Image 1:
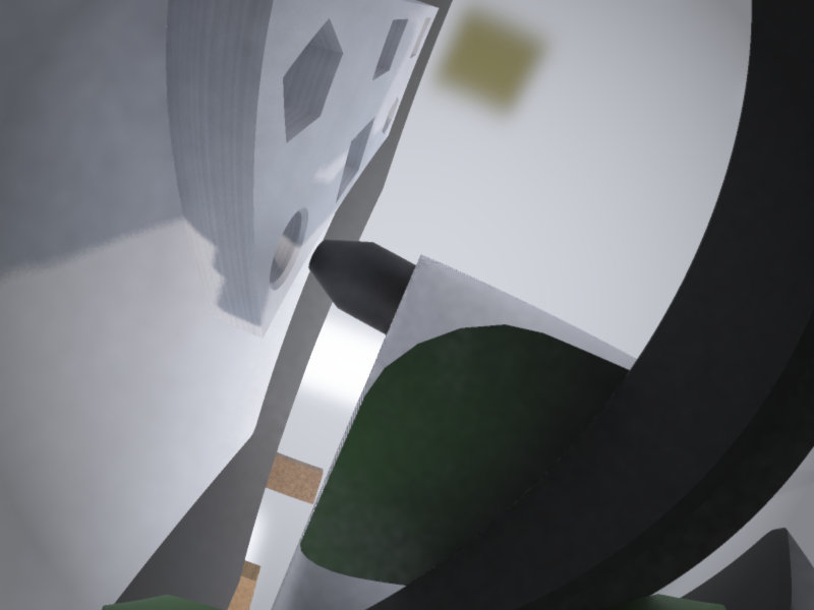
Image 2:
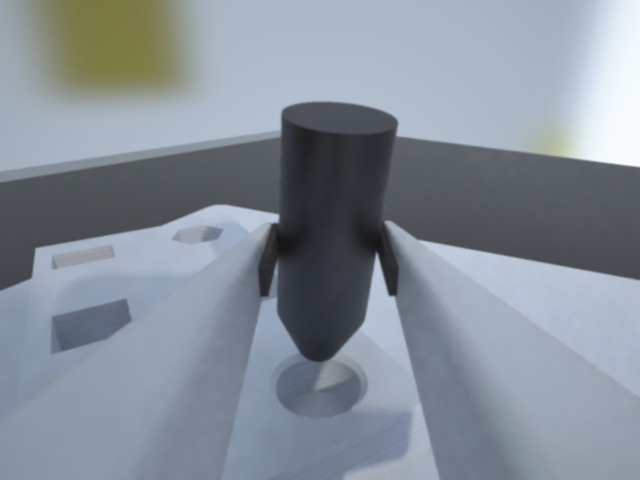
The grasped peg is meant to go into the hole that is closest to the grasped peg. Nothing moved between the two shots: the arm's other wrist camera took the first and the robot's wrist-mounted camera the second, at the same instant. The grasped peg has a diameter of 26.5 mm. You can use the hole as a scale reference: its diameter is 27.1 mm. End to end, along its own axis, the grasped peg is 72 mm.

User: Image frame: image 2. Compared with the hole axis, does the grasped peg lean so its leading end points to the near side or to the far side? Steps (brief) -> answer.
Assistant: If it were straight, the grasped peg would be seen about 53° from end-on
It's seen about 45° from end-on
Its rear end leans 53 - 45 = 8° to the near side, so its leading end points to the far side
So: far side

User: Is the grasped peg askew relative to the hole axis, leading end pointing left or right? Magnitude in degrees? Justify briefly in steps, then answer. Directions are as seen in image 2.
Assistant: Leading end at (317,346)
50 mm back along its center line: (331,204)
If it were straight, that would be at (316,193)
The difference has a component of 14.8 px right
At about 3.83 px/mm, that's 14.8 / 3.83 = 3.9 mm
Its rear end leans asin(3.9 / 50) = 4° that way, so its leading end points left
So: left, 4°

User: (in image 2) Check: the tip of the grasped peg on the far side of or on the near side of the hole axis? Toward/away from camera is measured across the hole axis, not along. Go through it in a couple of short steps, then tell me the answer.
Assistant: Image 2: leading end at (317,346), hole at (318,380)
Image 1: leading end at (318,254), hole at (289,249)
Let g be the gap along the axis, d the offset away from image 2's camera, and s the offset to the right in image 2
s ≈ -0.1 mm
In image 2 it looks 10.1 mm out along the axis: 0.75 g + 0.66 d = 10.1
In image 1 it looks 10.3 mm out along the axis: 0.97 g + 0.24 d + 0.09 s = 10.3
Solving: g = 9.5 mm, d = 4.5 mm
So: far side
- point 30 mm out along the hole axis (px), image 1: (369,279)
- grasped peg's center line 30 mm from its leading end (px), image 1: (391,294)
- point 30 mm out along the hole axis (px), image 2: (317,297)
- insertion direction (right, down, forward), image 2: [0.01, 0.92, 0.39]
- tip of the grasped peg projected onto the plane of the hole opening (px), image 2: (318,370)
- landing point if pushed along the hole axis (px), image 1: (294,245)

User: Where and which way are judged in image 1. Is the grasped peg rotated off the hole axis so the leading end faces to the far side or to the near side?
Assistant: far side
